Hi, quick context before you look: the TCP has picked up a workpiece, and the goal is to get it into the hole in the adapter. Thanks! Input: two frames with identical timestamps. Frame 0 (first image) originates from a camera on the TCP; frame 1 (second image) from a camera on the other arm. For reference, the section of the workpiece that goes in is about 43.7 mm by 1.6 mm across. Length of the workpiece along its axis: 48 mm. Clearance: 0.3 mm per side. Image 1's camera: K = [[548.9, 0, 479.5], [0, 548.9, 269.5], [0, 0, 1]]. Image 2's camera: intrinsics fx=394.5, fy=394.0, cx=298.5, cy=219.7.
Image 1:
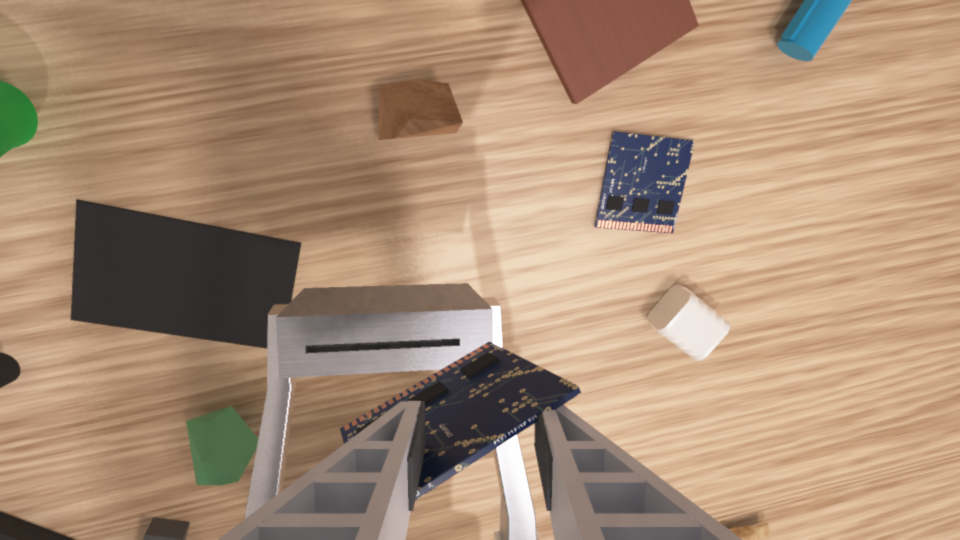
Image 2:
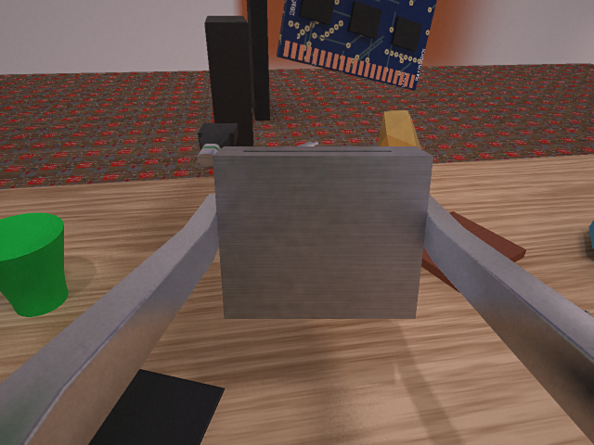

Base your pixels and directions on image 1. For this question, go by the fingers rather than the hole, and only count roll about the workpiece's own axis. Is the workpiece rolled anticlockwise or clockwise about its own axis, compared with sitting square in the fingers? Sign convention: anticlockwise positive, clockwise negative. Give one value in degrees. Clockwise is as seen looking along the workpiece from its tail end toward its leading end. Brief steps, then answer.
Across its leading end, its midline runs from (342,430) to (489,344)
Square in the fingers, that would run from (332,393) to (497,378)
So it's rolled about 26° anticlockwise
Final answer: 26
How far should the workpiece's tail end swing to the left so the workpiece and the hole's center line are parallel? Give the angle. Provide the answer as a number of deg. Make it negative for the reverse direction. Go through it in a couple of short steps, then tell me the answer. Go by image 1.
Leading end at (418,385)
30 mm back along its center line: (451,421)
If it were straight, that would be at (427,433)
The difference has a component of 25.7 px to the right
At about 4.89 px/mm, that's 25.7 / 4.89 = 5.3 mm
Its tail end leans asin(5.3 / 30) = 10° that way, so its leading end points to the left
Final answer: 10
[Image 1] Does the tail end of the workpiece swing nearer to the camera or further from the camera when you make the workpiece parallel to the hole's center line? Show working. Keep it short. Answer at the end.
Leading end at (418,385)
30 mm back along its center line: (451,421)
If it were straight, that would be at (427,433)
The difference has a component of 8.0 px nearer to the camera
At about 4.65 px/mm, that's 8.0 / 4.65 = 1.7 mm
Its tail end leans asin(1.7 / 30) = 3° that way, so its leading end points further from the camera
Final answer: further
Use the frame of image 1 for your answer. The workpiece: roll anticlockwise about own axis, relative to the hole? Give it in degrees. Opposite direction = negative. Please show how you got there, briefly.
Across its leading end, its midline runs from (342,430) to (489,344)
Matched to the hole, that would run from (332,395) to (497,376)
So it's rolled about 25° anticlockwise
Final answer: 25
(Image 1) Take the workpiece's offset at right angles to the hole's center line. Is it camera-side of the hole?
No.
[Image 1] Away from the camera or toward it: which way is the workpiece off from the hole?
away
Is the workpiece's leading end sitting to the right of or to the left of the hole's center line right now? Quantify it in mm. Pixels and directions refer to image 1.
right, 8.4 mm
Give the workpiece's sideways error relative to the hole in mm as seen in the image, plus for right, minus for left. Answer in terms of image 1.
+8.4 mm
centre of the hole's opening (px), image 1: (384,345)
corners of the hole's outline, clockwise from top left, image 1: (305,345), (460,338), (460,345), (305,353)
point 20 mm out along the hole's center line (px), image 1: (384,365)
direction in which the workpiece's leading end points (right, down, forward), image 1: [-0.33, -0.05, 0.94]
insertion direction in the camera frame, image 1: [-0.16, -0.12, 0.98]
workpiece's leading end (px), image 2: (351,75)
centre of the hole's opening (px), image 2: (317,151)
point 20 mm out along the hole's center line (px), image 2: (318,80)
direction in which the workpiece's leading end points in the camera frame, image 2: [-0.17, 0.95, 0.26]
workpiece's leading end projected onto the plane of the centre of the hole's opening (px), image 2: (348,154)
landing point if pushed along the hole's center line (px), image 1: (414,361)
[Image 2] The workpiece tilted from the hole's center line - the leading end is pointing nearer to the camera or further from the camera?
nearer
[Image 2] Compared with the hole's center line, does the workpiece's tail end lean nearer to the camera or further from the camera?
further
